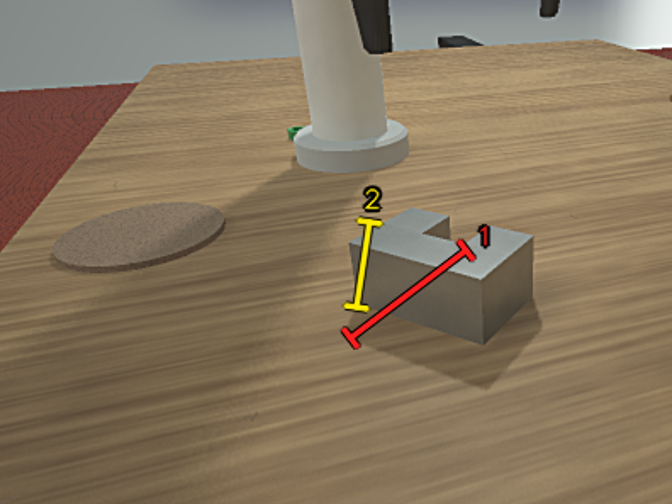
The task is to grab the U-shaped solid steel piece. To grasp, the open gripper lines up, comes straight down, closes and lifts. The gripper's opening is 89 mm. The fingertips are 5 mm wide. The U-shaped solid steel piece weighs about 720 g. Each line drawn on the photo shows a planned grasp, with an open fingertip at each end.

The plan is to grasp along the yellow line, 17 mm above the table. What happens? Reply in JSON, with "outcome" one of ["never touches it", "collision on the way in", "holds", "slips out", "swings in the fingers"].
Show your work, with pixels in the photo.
Open fingertips: (369, 222) and (356, 307)
Way in: clear.
The fingers overlap it by 16 mm from their tips.
They meet a corner or a slope.
That's too steep for friction to hold.
Answer: {"outcome": "slips out"}
